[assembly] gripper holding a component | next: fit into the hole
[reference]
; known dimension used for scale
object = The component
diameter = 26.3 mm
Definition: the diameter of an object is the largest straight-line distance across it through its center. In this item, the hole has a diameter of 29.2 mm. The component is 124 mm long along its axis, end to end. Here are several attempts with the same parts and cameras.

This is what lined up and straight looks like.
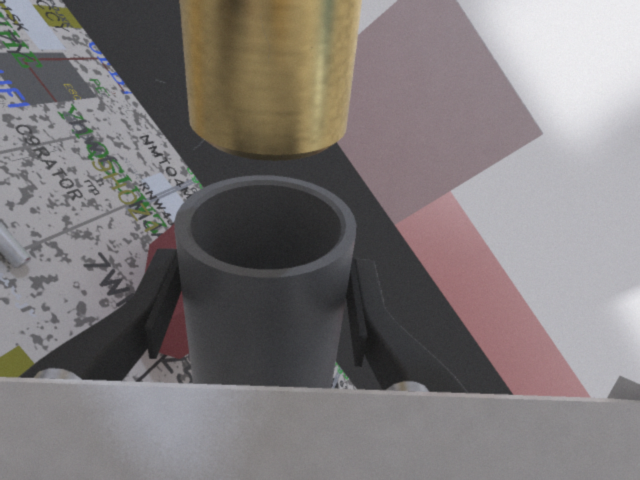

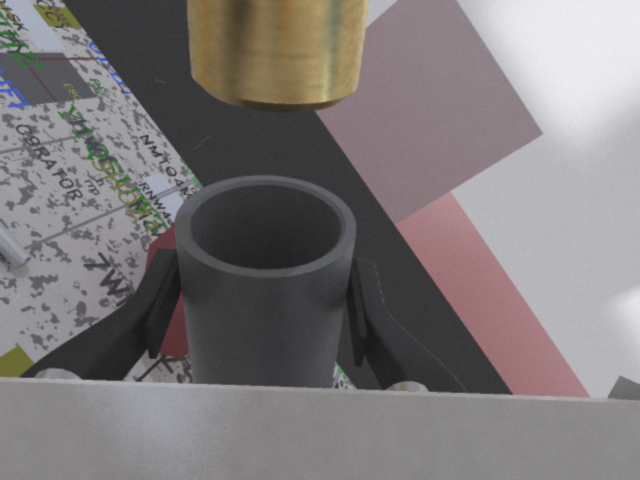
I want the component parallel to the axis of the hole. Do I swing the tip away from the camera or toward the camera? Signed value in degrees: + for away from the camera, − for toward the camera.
1
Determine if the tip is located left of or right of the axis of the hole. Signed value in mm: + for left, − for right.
-0.9
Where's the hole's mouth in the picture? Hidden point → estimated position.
x=267, y=218
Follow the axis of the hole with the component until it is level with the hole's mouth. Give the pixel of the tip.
x=272, y=219

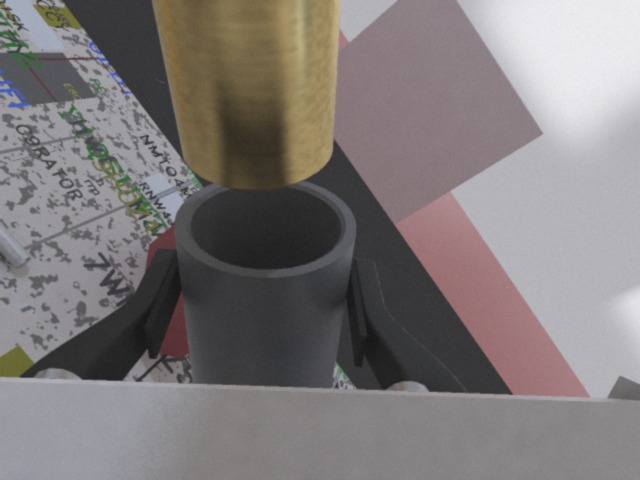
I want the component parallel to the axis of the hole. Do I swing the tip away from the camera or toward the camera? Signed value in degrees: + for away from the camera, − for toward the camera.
-7
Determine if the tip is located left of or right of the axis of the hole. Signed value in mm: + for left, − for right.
1.6
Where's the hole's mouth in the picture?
x=267, y=218
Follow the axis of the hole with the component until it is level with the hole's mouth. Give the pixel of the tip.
x=258, y=215
